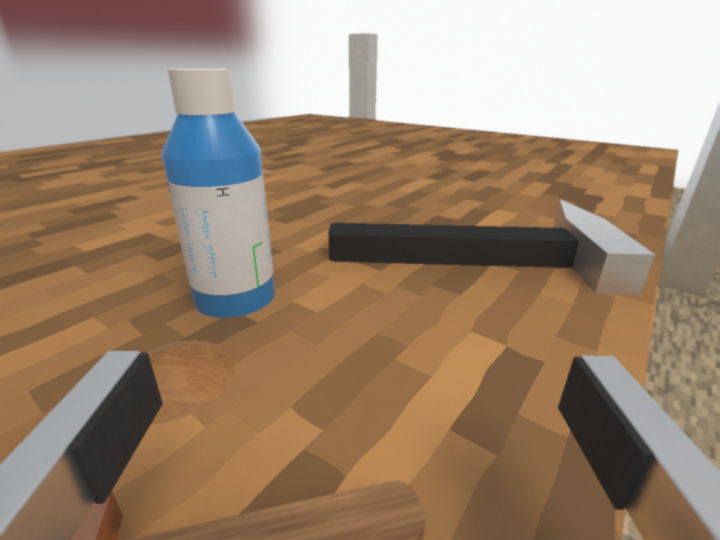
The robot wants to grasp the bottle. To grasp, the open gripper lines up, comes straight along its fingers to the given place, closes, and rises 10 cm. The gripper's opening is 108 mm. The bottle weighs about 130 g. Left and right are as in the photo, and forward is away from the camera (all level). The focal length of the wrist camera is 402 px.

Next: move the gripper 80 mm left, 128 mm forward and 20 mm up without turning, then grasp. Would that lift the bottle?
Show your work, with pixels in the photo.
Open fingertips: (104, 177) and (310, 179)
Their height above the table: 74 mm
Way in: clear.
The fingers overlap it by 21 mm from their tips.
Width at the pads: 47 mm
Once gripped, the pads press on it about 10° from head-on.
Weight: about 130 g
Center of mass: (222, 212)
The pads can hold that.
Answer: Yes.
